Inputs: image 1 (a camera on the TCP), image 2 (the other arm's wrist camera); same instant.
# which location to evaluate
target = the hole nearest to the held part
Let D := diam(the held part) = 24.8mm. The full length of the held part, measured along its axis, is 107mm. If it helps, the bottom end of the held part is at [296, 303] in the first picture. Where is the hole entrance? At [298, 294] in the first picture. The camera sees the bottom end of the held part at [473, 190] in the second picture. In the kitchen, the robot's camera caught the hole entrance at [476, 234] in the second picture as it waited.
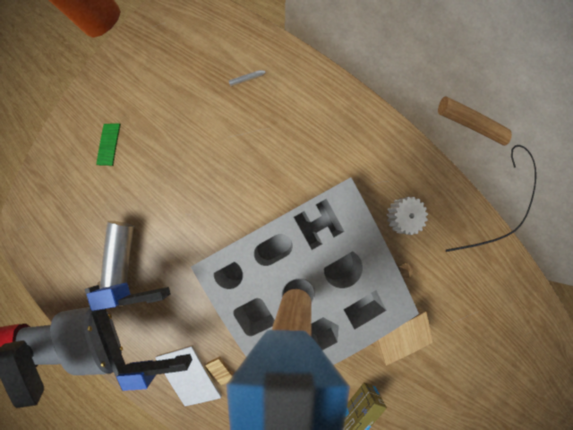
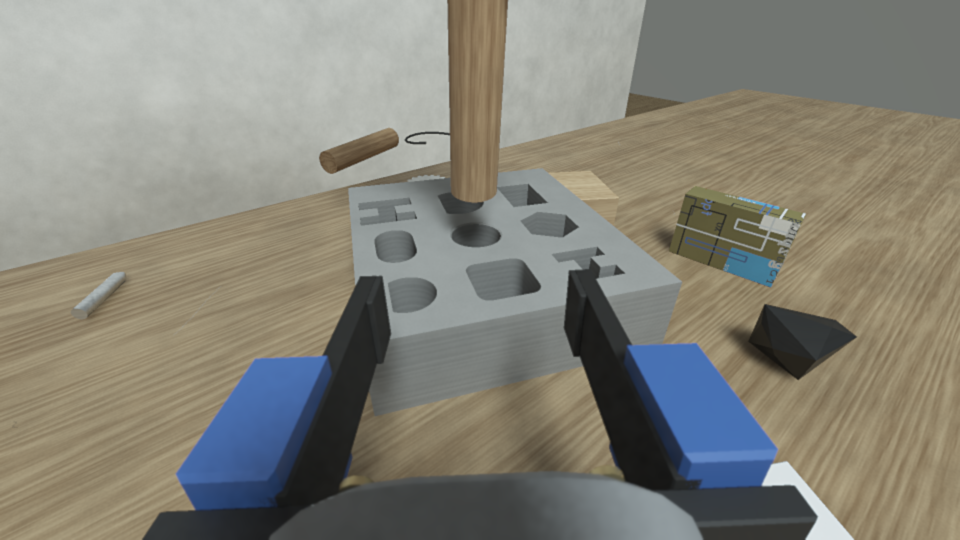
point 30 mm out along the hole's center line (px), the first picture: [300, 304]
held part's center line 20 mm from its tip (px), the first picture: [294, 312]
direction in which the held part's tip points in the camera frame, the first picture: [0.09, -0.04, 1.00]
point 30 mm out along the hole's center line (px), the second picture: [475, 185]
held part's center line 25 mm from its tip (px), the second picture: [474, 146]
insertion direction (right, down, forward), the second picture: [-0.01, 0.84, 0.54]
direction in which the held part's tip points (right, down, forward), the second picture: [-0.04, 0.78, 0.63]
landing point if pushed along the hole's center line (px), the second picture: [474, 237]
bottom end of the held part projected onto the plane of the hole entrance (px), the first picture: [294, 294]
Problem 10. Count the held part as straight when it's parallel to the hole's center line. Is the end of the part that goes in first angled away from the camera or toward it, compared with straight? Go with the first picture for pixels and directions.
toward
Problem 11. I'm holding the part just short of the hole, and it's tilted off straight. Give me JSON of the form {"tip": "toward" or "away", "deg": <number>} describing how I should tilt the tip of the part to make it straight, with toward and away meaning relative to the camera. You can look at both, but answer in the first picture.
{"tip": "away", "deg": 2}
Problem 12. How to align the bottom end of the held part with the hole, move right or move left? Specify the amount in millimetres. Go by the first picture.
3.5 mm right
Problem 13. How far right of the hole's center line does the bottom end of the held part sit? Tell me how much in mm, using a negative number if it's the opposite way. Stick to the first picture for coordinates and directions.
-3.5
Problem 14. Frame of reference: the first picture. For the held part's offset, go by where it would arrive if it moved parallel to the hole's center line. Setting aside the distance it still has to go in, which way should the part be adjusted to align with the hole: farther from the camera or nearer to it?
Farther
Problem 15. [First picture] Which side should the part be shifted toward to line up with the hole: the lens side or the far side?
the far side
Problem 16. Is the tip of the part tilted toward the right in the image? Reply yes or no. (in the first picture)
yes
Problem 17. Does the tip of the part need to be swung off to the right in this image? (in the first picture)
No.
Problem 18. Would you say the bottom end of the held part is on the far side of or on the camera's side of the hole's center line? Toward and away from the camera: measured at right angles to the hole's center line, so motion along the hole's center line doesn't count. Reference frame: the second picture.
camera's side
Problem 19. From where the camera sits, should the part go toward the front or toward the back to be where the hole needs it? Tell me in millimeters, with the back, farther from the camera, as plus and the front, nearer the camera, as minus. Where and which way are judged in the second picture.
+3.4 mm
